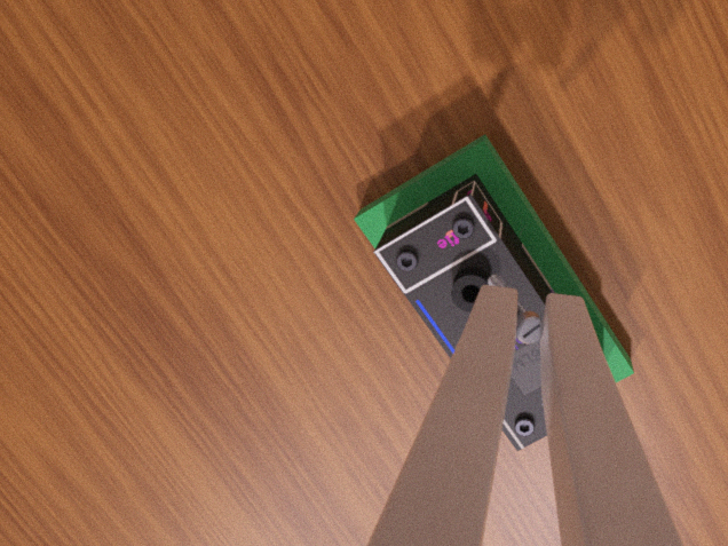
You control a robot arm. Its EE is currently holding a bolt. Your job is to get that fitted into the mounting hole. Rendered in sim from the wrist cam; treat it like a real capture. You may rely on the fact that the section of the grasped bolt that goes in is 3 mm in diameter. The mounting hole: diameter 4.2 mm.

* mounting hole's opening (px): (471, 293)
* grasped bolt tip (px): (494, 280)
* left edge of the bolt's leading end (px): (487, 280)
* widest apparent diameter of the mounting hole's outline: 19 px
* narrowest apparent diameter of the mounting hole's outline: 17 px
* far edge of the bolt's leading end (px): (493, 286)
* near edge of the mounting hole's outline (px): (472, 285)
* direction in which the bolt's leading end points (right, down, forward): [-0.35, -0.31, 0.88]
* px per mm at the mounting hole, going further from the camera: 4.1
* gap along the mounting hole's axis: 4.7 mm
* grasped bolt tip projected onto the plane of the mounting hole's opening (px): (495, 271)
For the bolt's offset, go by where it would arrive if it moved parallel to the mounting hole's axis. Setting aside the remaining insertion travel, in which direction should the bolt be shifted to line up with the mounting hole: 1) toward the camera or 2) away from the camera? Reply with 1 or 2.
2
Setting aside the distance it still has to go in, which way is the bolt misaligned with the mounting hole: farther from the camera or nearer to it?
Nearer
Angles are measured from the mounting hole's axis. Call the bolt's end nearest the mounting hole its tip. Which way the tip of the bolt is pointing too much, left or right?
It points too much to the left.
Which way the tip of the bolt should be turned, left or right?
It should be turned to the right.
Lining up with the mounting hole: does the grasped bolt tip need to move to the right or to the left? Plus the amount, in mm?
4.5 mm left
